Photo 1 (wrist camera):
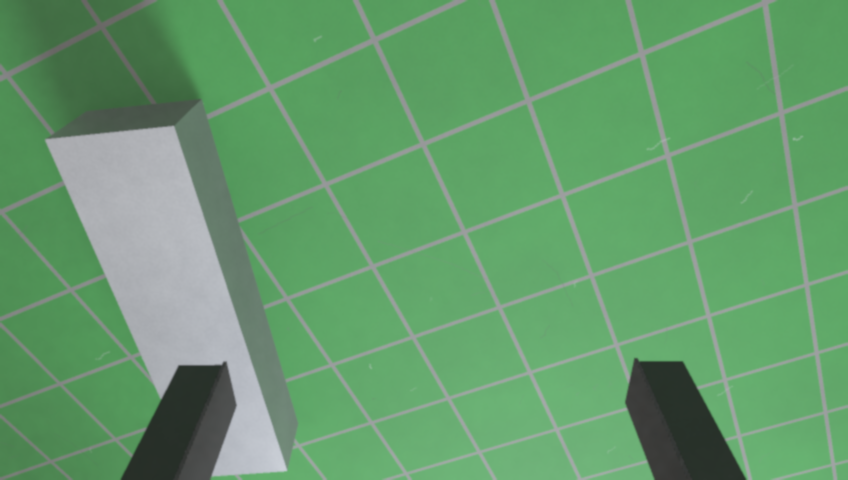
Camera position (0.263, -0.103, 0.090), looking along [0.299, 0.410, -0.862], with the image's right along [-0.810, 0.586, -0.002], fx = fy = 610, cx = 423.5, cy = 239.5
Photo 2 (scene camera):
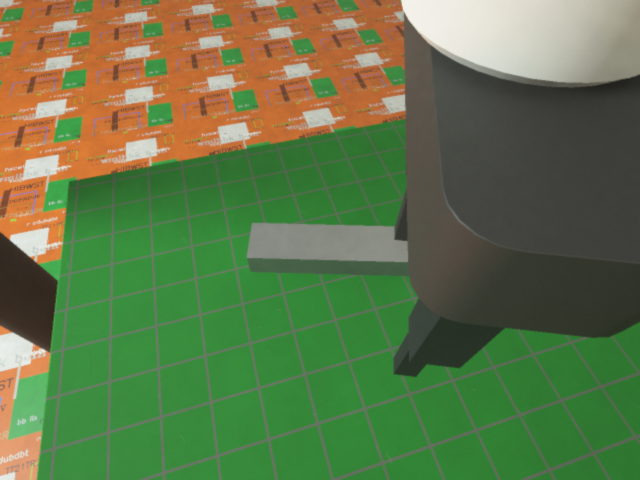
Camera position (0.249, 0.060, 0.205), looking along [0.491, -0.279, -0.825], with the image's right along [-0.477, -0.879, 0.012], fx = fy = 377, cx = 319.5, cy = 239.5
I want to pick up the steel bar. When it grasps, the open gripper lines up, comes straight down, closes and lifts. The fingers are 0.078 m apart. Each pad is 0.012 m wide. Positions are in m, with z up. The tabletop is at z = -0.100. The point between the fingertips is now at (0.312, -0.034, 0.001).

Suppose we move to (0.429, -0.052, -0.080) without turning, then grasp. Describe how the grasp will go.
A finger hits the steel bar on the way in.

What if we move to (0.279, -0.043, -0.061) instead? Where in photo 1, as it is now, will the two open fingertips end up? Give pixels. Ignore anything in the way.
(360, 138) and (657, 134)

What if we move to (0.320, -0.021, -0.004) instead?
(255, 417) and (614, 415)

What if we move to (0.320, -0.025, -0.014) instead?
(254, 375) and (597, 372)

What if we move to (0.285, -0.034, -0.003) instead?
(338, 307) and (752, 303)

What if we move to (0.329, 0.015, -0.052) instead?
(350, 379) and (600, 377)

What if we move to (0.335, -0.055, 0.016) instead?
(23, 427) and (476, 424)

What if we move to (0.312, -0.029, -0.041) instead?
(290, 279) and (590, 276)

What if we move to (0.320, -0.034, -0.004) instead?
(212, 380) and (586, 377)
